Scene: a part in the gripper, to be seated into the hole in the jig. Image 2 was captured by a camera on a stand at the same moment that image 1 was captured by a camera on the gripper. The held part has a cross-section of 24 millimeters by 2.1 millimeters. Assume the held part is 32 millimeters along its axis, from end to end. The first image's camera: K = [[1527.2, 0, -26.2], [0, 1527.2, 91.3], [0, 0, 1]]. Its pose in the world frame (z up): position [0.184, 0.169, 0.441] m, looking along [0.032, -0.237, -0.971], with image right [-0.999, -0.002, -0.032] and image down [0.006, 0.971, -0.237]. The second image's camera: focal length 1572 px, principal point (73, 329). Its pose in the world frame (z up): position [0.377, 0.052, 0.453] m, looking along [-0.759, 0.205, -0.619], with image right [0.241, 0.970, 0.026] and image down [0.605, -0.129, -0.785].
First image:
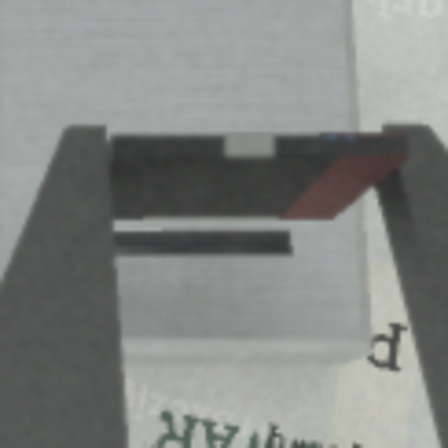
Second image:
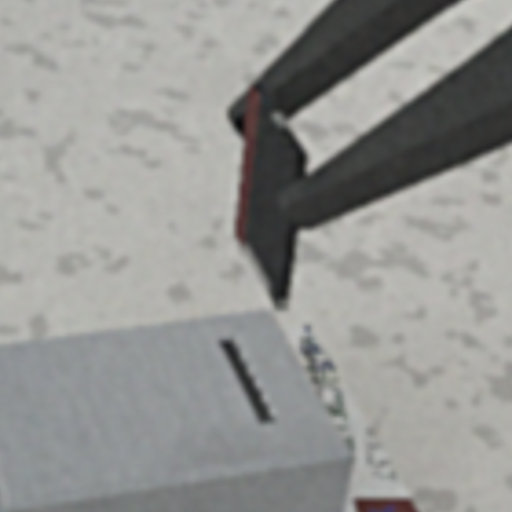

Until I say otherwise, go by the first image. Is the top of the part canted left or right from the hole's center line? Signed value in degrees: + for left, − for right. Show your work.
Bottom at (212, 210)
30 mm back along its center line: (256, 150)
If it were straight, that would be at (256, 151)
The difference has a component of 0.4 px left
At about 12.18 px/mm, that's 0.4 / 12.18 = 0.0 mm
Its top leans asin(0.0 / 30) = 0° that way
Final answer: 0
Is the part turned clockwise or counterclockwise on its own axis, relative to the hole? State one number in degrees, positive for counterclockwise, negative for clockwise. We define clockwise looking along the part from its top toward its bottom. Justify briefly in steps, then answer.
Across its bottom, its midline runs from (94, 211) to (331, 210)
Matched to the hole, that would run from (94, 211) to (331, 210)
So it's rolled about 0°
Final answer: 0
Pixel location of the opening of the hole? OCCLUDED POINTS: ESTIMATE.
(184, 242)
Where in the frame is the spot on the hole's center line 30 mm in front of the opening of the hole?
(215, 199)
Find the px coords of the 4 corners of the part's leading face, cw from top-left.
(94, 200), (331, 199), (332, 220), (94, 221)
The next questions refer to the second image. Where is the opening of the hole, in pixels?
(246, 379)
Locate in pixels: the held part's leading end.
(259, 272)
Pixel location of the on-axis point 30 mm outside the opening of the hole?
(262, 249)
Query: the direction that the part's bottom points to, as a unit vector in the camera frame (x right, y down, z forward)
[-0.02, 0.78, 0.62]
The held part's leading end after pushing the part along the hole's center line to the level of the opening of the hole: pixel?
(246, 377)
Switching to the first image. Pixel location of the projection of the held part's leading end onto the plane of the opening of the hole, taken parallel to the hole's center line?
(187, 244)
